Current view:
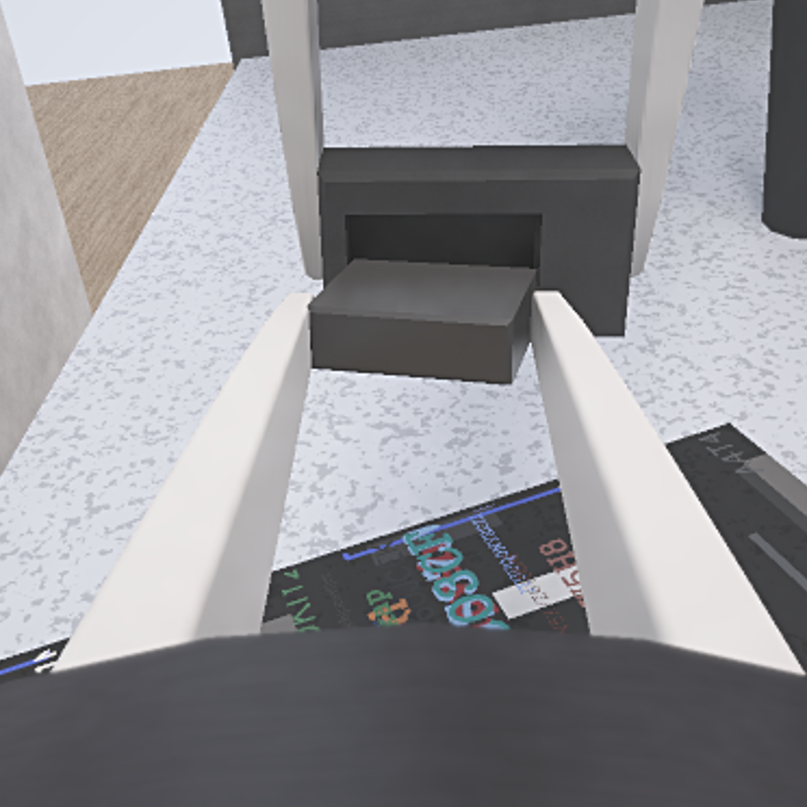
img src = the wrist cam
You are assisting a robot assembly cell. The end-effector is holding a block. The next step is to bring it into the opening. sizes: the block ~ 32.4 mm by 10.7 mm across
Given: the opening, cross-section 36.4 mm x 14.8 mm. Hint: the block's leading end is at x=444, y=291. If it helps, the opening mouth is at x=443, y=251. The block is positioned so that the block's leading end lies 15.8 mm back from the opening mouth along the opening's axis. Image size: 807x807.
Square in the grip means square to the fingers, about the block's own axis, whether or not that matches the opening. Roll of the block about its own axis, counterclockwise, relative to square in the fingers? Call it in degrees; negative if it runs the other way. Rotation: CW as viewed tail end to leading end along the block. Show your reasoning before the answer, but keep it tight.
Across its leading end, its midline runs from x=360, y=286 to x=532, y=297
Square in the fingers, that would run from x=360, y=284 to x=532, y=298
So it's rolled about 1° counterclockwise
Answer: +1
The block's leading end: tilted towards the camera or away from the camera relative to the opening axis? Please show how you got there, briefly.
Leading end at x=444, y=291
20 mm back along its center line: x=415, y=333
If it were straight, that would be at x=448, y=345
The difference has a component of 11.6 px towards the camera
At about 5.62 px/mm, that's 11.6 / 5.62 = 2.1 mm
Its tail end leans asin(2.1 / 20) = 6° that way, so its leading end points away from the camera
Answer: Away
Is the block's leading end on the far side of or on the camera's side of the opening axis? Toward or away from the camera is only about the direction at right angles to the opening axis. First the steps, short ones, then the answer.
Leading end at x=444, y=291, opening at x=443, y=251
Gap along the axis ≈ 15.8 mm
Pushed straight in, it lands at x=442, y=256
Its miss has a component of 5.0 px away from the camera
Scale that way ≈ 4.91 px/mm
Offset = 5.0 / 4.91 = 1.0 mm
Answer: Far side
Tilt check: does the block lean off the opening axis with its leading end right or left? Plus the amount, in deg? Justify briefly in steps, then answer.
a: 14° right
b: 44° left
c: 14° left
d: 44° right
Leading end at x=444, y=291
20 mm back along its center line: x=415, y=333
If it were straight, that would be at x=448, y=345
The difference has a component of 31.6 px left
At about 6.35 px/mm, that's 31.6 / 6.35 = 5.0 mm
Its tail end leans asin(5.0 / 20) = 14° that way, so its leading end points right
Answer: a
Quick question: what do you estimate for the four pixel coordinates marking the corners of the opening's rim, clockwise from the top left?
x=344, y=214, x=542, y=213, x=538, y=286, x=347, y=287
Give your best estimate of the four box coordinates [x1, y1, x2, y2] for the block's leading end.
[359, 262, 533, 321]
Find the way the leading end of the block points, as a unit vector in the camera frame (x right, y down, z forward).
[0.27, -0.37, 0.89]
